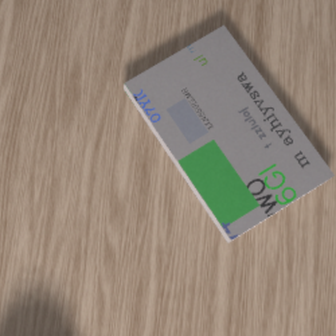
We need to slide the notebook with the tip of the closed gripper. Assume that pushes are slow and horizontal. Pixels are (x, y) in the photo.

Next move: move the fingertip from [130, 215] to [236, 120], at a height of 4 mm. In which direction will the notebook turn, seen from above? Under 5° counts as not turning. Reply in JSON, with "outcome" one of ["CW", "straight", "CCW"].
{"outcome": "straight"}
